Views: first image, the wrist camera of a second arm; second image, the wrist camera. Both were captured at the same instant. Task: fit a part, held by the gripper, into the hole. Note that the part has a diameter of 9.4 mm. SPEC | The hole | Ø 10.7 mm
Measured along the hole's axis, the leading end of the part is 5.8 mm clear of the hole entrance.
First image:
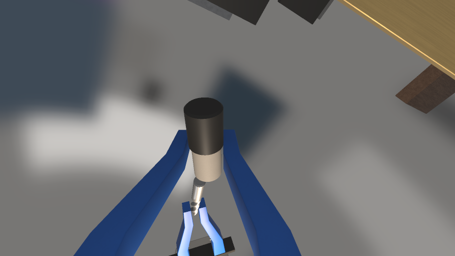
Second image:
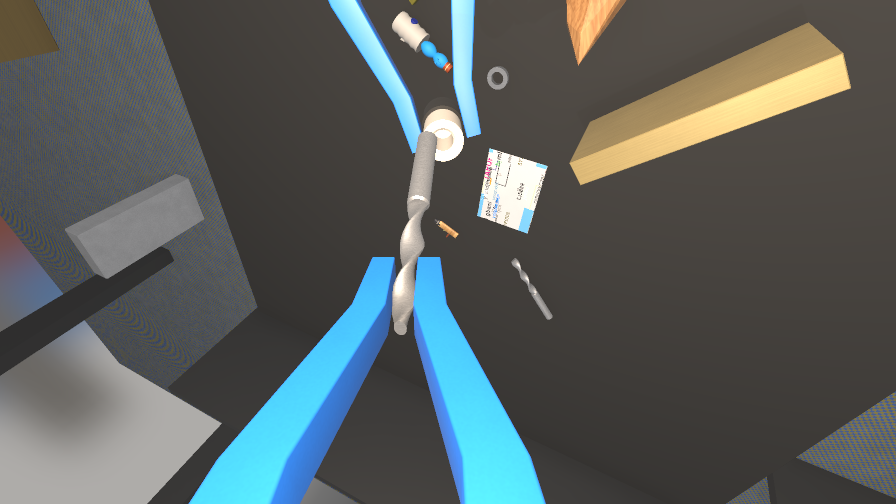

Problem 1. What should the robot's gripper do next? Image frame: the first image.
Tilt the part's back end 7 degrees right and 20 degrees to the near side, pivoting on its leading end. Shift the part 7.0 mm right and 3.8 mm to the far side. Then guide it straight in.
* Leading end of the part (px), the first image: [199, 180]
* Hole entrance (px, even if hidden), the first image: [208, 170]
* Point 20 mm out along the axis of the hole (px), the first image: [209, 187]
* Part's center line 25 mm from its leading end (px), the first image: [197, 190]
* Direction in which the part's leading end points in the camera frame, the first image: [0.18, -0.55, -0.82]
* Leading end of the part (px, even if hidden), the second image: [427, 138]
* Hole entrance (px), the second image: [443, 141]
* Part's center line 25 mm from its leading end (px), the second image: [422, 171]
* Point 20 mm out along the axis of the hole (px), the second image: [443, 152]
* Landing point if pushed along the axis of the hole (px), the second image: [428, 135]
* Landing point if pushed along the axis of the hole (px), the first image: [199, 175]
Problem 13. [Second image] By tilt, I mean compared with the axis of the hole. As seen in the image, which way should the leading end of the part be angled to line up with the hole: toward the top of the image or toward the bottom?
bottom
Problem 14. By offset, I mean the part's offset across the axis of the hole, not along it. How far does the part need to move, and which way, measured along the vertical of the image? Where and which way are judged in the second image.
2.9 mm toward the bottom
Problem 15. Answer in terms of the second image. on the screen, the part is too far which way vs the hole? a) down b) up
b
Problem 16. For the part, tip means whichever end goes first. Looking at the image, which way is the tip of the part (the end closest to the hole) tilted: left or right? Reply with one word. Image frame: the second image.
right
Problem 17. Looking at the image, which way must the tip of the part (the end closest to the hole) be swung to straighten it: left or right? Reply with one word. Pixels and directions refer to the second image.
left
